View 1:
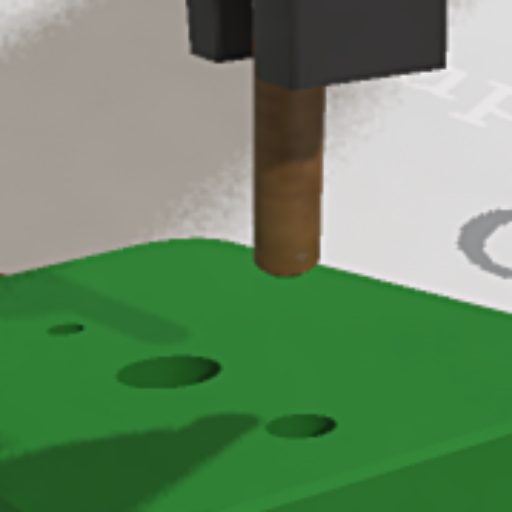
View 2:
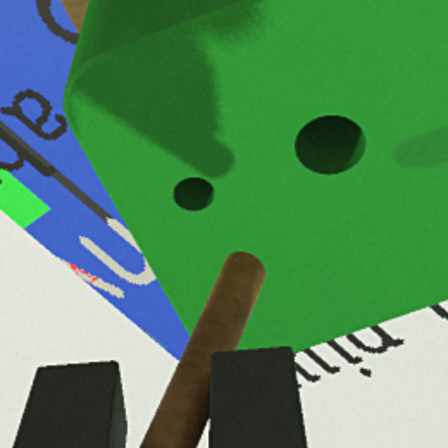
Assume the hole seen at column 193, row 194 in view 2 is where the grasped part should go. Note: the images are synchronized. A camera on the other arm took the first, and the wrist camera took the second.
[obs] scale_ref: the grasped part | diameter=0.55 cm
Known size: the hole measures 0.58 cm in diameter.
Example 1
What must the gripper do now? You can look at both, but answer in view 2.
Swing the grasped part's back end 19 degrees right, pivoting on its tip. Move the grasped part 0.73 cm left and 0.09 cm to the near side. Then guide it straight in.
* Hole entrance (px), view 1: [300, 426]
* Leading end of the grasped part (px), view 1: [286, 264]
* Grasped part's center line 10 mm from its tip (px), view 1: [288, 157]
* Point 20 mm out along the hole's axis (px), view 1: [289, 182]
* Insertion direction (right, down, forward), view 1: [0.13, 0.93, 0.35]
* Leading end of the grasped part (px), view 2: [247, 265]
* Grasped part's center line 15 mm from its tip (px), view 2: [205, 362]
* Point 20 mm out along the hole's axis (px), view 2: [186, 314]
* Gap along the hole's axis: 1.17 cm
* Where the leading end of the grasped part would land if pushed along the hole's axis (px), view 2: [246, 199]
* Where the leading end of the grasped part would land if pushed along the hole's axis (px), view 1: [292, 397]
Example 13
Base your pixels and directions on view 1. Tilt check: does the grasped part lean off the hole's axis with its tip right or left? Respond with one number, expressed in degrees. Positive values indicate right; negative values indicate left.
-3
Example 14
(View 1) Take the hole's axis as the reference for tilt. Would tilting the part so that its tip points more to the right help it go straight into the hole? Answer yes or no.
yes
